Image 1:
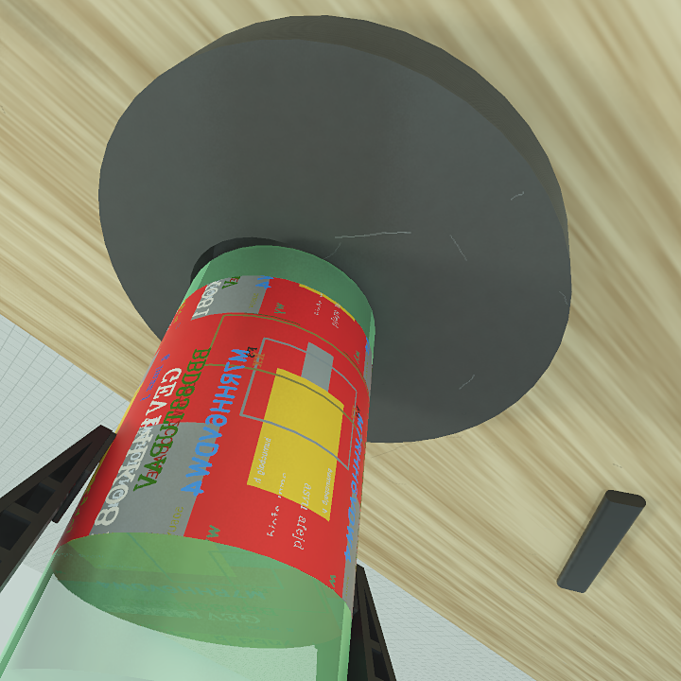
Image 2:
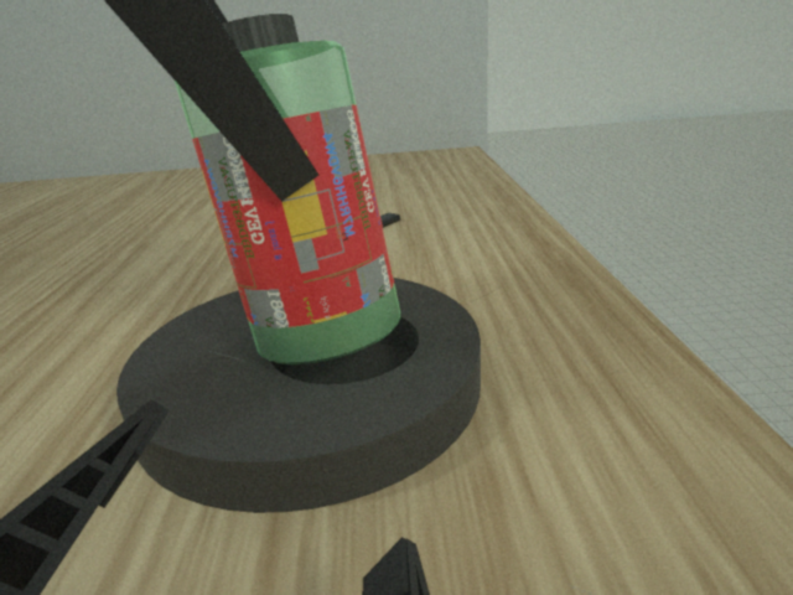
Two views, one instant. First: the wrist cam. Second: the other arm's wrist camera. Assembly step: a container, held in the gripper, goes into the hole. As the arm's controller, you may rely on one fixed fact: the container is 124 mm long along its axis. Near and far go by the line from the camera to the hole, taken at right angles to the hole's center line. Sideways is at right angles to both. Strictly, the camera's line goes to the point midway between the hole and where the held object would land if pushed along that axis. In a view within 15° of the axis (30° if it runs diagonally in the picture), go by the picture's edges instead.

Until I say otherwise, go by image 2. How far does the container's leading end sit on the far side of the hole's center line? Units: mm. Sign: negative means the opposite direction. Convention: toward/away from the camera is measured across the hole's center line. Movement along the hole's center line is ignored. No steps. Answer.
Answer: 1
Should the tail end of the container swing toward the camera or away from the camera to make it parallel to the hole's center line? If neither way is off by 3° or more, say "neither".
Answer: Toward
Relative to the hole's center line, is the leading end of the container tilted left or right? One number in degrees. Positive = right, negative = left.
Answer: 7
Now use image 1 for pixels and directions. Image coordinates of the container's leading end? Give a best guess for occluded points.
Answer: x=281, y=321
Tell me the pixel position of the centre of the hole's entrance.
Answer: x=276, y=317
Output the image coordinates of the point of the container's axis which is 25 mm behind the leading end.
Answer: x=266, y=375
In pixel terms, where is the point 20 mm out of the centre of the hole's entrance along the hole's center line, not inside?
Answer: x=254, y=357
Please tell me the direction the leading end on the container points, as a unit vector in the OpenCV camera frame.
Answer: [0.11, -0.69, 0.71]
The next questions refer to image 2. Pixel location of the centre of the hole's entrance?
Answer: x=344, y=342
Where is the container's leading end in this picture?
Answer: x=330, y=332
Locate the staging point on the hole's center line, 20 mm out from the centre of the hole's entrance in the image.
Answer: x=339, y=301
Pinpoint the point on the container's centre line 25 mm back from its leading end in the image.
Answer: x=316, y=278
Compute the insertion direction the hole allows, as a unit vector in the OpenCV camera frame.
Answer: [0.07, 0.90, 0.42]
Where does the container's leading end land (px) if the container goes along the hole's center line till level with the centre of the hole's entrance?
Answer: x=331, y=342
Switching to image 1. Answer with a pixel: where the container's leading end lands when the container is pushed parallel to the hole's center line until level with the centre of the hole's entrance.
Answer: x=287, y=311
